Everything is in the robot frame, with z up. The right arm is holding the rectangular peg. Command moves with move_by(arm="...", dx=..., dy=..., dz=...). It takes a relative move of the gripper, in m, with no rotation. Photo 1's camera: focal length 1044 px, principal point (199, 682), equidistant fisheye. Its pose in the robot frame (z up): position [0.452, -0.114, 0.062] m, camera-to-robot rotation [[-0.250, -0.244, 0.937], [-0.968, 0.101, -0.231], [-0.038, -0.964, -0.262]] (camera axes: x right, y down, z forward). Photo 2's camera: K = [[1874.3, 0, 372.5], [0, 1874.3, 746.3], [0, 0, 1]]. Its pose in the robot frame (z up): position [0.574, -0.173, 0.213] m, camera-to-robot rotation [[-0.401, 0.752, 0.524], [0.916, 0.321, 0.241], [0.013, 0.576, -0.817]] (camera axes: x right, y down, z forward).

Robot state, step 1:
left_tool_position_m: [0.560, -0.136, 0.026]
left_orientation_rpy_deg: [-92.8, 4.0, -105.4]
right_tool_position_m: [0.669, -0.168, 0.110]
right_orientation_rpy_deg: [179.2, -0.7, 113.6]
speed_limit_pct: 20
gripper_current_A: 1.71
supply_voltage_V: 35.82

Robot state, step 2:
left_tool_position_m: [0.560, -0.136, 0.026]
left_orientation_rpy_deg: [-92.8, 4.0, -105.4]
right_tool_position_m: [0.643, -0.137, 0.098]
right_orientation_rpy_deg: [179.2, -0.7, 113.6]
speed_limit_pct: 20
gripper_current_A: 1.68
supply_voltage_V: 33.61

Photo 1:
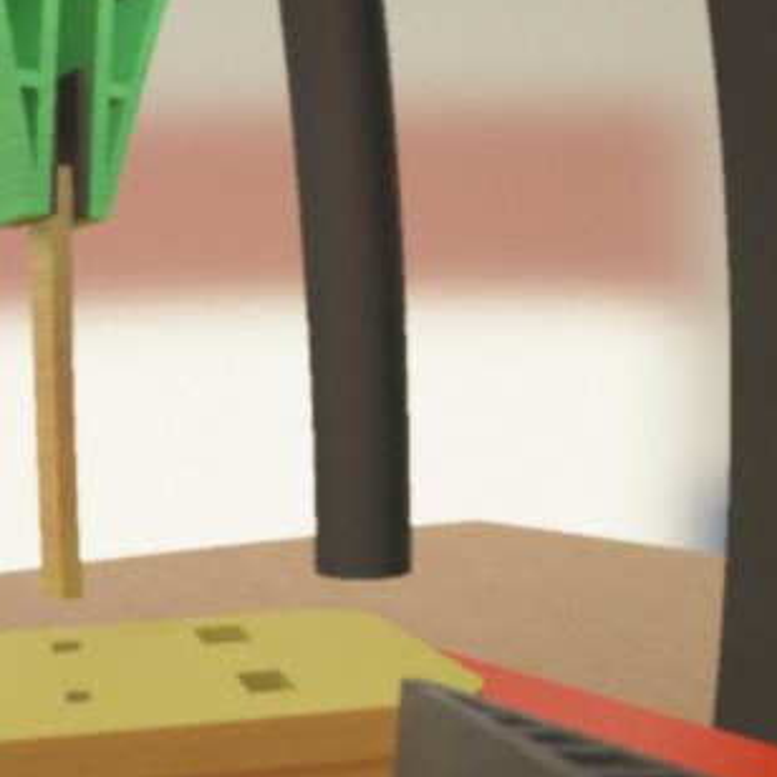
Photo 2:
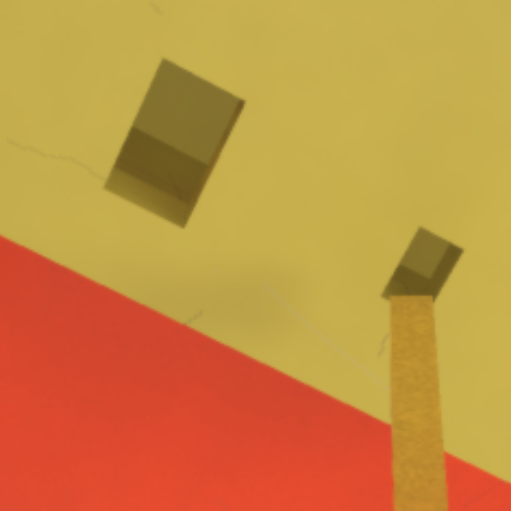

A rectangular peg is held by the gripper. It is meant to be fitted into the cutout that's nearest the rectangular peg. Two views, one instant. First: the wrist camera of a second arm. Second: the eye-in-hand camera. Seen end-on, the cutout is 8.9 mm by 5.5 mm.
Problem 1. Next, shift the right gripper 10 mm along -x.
move_by(arm="right", dx=-0.010, dy=0.000, dz=0.000)
